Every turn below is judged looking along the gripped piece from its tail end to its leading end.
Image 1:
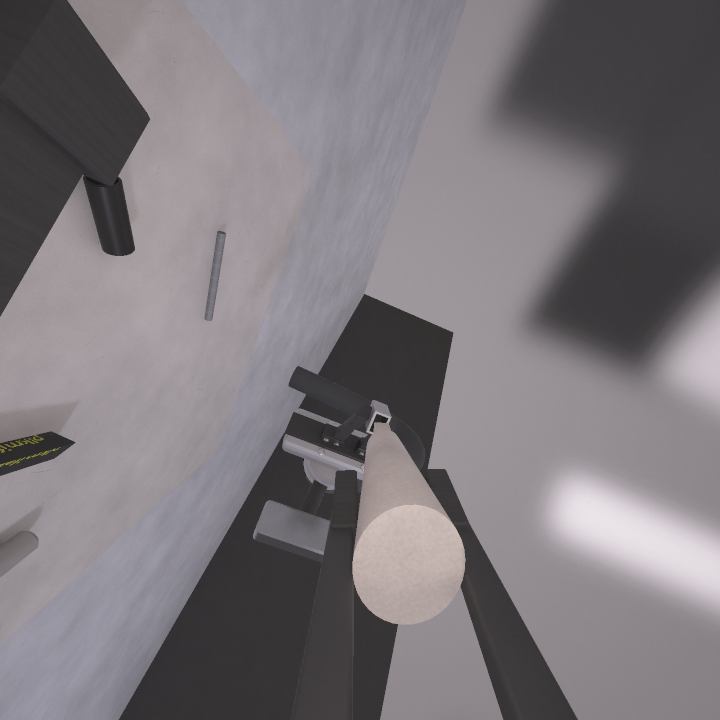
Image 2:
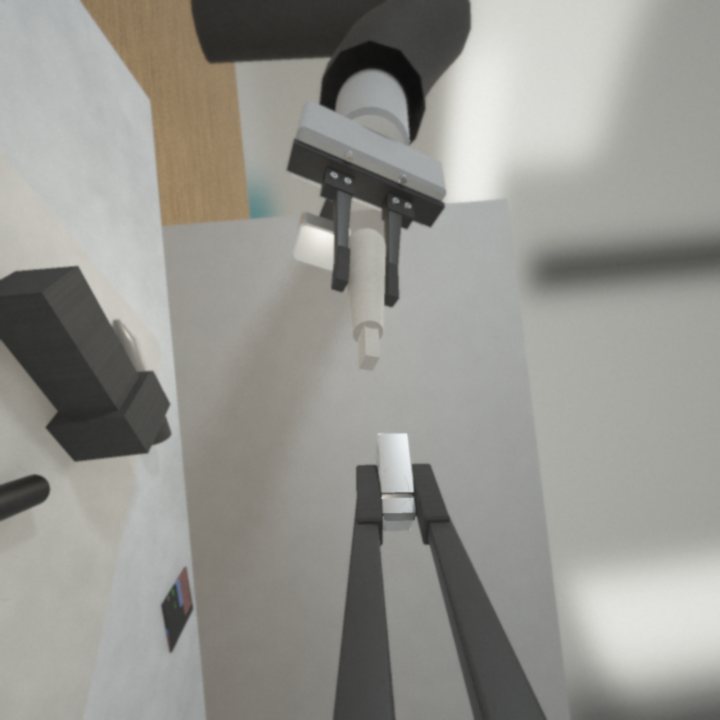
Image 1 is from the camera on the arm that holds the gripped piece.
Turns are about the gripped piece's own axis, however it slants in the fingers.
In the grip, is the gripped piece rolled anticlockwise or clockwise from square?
Clockwise
